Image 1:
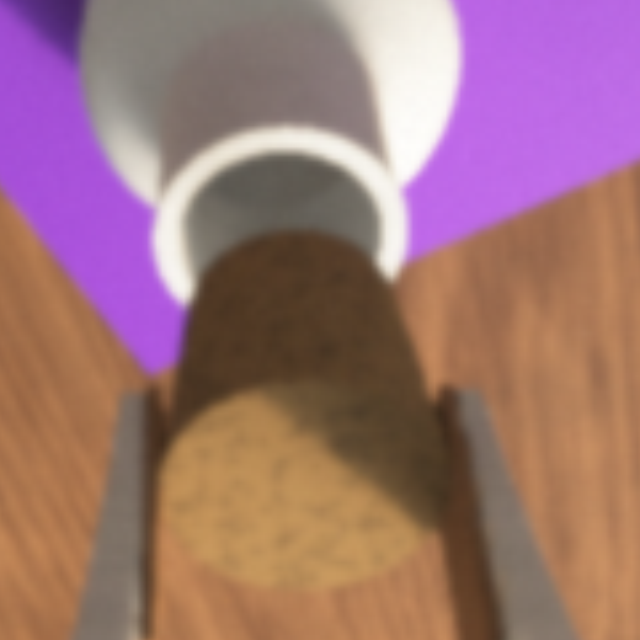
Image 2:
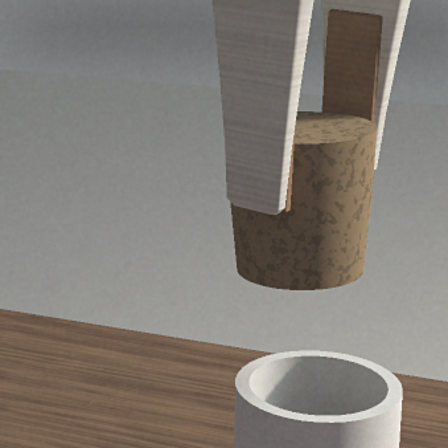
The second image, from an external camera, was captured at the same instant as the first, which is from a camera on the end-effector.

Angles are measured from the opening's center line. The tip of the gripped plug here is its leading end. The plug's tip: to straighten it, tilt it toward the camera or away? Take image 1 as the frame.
Toward, by 2°.
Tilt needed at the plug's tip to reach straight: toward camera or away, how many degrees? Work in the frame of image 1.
Toward, 2°
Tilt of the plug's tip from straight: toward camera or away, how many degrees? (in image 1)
Away, 2°
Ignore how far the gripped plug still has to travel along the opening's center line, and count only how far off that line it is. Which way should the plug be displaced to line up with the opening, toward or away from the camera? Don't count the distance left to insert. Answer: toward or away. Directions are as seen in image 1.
away
